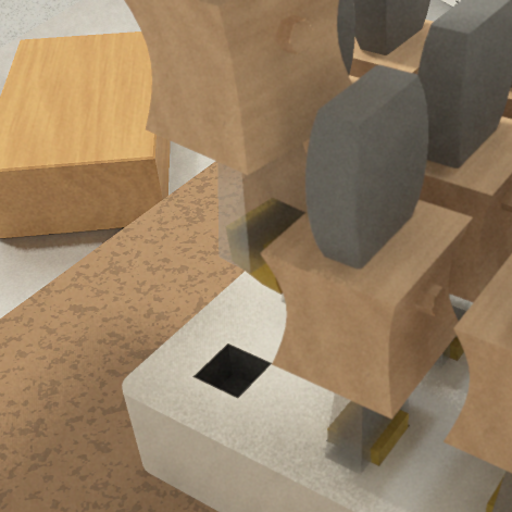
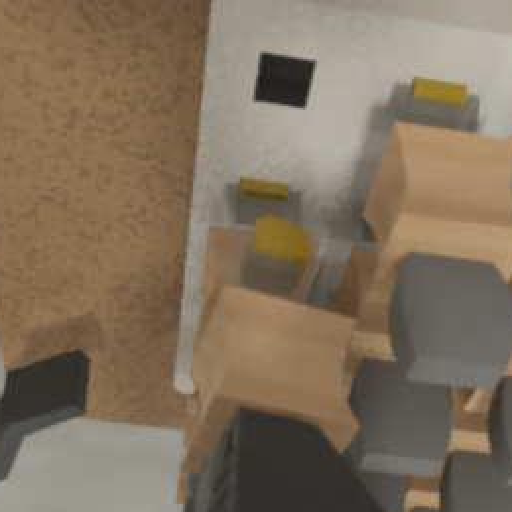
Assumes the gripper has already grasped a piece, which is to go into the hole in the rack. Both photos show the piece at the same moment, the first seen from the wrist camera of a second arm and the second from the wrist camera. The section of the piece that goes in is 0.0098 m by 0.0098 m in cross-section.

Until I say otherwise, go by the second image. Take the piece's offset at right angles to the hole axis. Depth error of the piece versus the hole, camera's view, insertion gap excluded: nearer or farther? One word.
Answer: farther
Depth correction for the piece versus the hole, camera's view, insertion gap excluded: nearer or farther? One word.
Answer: nearer
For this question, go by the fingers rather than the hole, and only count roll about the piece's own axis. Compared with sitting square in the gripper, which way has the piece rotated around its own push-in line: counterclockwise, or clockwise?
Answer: It has rotated counterclockwise, by 3 degrees.
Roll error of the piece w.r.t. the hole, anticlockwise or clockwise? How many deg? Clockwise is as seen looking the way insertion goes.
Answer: 10° clockwise
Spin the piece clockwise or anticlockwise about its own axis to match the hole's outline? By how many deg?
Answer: 10° anticlockwise
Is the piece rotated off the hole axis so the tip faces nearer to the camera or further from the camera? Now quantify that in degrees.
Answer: 4° further
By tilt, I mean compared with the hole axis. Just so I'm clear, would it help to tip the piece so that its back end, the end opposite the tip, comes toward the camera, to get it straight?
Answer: No
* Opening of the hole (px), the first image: (232, 370)
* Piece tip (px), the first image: (281, 282)
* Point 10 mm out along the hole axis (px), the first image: (226, 329)
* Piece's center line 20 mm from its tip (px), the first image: (263, 171)
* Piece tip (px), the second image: (276, 226)
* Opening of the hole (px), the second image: (283, 81)
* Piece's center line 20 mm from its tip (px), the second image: (272, 307)
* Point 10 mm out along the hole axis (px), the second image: (282, 117)
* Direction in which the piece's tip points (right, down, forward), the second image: [0.04, -0.84, 0.54]
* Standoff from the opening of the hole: 24.6 mm
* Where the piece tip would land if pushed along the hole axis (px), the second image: (280, 135)
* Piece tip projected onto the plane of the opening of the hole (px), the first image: (290, 390)
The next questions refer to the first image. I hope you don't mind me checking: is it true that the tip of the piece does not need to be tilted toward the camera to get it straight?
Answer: Yes
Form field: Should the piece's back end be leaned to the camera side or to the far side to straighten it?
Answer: The back end should be leaned 2° to the camera side.
